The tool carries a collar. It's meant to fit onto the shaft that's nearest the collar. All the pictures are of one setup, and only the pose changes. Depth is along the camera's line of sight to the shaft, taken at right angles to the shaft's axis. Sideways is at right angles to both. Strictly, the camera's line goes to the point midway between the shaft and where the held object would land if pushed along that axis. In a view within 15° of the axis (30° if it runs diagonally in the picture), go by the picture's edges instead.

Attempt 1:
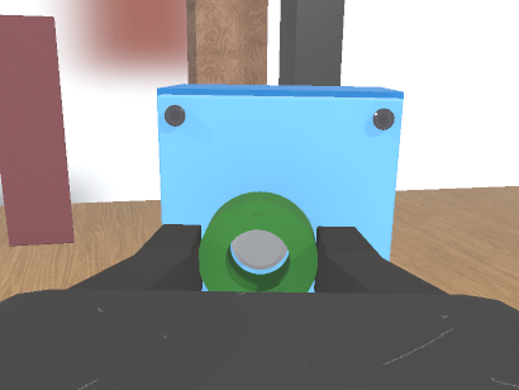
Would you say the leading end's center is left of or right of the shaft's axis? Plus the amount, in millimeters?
0 mm
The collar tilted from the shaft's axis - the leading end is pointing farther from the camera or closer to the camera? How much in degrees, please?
0°
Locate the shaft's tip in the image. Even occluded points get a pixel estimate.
[259, 244]
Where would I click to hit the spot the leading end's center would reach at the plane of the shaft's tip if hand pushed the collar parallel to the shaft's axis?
[260, 244]

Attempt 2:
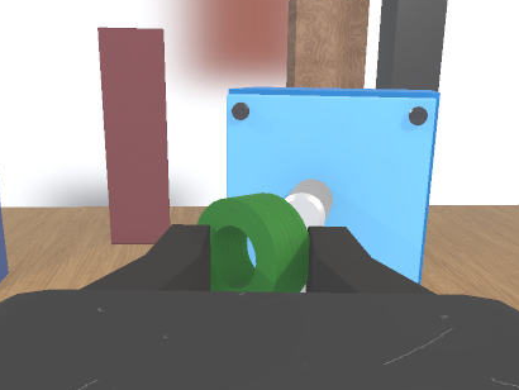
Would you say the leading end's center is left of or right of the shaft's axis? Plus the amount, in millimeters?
3 mm left
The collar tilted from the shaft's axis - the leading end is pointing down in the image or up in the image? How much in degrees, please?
2° down
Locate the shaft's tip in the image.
[300, 217]
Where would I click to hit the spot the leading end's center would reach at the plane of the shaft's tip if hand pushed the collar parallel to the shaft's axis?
[290, 216]

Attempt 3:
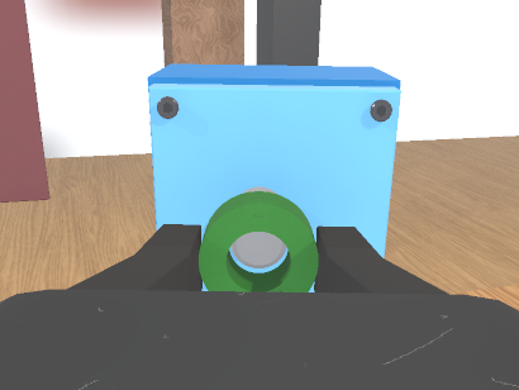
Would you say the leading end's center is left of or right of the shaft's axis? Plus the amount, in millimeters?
0 mm
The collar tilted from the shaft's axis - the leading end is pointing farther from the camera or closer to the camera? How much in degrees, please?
2° farther
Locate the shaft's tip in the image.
[258, 244]
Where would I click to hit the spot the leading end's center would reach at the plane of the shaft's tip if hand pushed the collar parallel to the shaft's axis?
[258, 244]

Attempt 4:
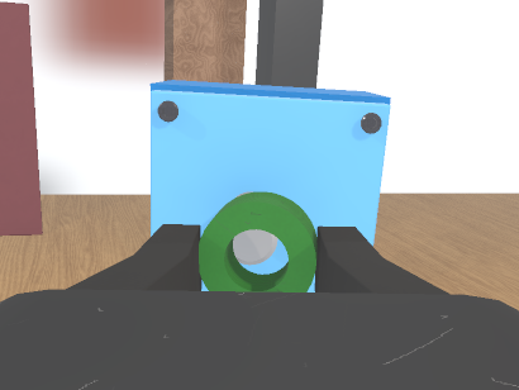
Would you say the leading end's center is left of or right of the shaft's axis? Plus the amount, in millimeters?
3 mm right
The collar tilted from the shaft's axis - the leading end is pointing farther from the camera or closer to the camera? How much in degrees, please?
0°
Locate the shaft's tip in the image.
[249, 240]
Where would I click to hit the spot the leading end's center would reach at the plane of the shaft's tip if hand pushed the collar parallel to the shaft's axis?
[262, 239]

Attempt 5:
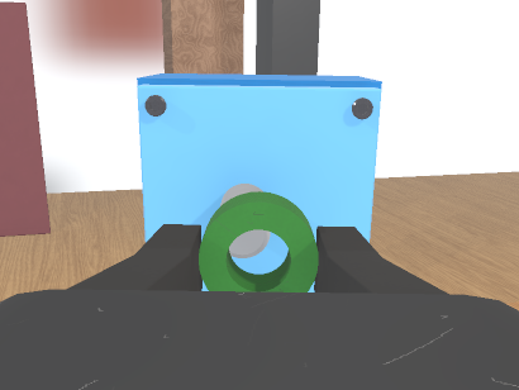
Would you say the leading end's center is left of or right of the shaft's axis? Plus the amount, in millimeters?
5 mm right
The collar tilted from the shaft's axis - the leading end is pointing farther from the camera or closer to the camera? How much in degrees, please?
1° farther
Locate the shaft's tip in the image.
[242, 233]
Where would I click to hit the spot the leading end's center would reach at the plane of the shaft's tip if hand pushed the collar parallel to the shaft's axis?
[258, 240]

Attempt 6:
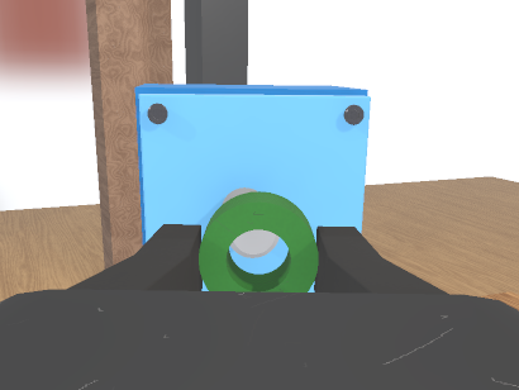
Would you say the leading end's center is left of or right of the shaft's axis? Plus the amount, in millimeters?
0 mm
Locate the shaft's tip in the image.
[254, 233]
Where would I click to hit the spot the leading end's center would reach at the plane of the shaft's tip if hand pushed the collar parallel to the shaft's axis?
[254, 234]

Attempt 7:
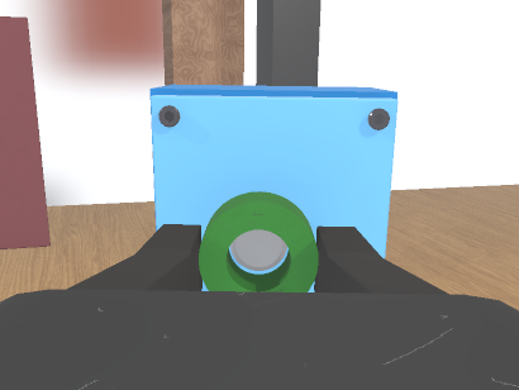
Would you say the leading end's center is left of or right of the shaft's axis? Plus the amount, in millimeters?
0 mm
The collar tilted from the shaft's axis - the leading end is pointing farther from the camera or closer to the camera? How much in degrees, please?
0°
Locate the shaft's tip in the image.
[258, 245]
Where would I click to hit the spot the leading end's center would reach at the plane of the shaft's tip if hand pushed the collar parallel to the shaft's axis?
[258, 245]

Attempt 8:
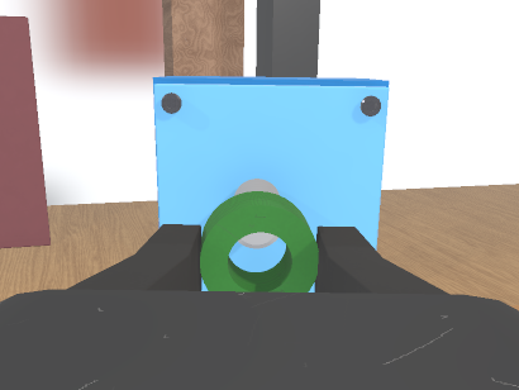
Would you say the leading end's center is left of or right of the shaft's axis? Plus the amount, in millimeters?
0 mm
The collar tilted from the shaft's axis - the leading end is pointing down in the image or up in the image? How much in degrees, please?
4° up
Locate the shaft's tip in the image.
[256, 224]
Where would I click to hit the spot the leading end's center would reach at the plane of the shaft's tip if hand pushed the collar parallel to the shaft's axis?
[256, 233]
